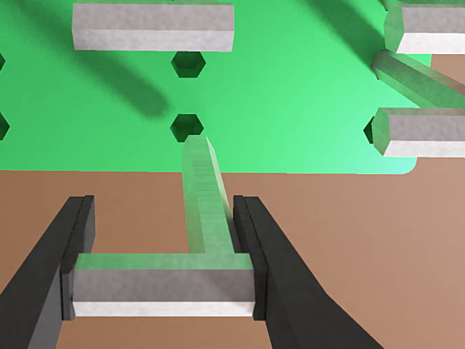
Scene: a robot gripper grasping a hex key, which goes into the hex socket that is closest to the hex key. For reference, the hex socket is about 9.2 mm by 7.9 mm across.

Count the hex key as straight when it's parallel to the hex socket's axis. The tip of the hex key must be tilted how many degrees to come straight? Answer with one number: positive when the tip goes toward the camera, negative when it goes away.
+3°

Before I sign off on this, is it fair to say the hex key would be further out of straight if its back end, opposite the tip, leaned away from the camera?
No

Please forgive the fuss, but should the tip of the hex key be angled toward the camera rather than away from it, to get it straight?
Yes

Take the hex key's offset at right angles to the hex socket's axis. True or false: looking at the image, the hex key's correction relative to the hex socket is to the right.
False

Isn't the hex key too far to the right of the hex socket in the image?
Yes

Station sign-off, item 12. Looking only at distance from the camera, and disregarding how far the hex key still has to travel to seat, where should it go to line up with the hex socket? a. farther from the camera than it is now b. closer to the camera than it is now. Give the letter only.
b

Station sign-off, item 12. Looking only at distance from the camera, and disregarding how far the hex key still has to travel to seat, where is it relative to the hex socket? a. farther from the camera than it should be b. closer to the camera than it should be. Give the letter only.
a
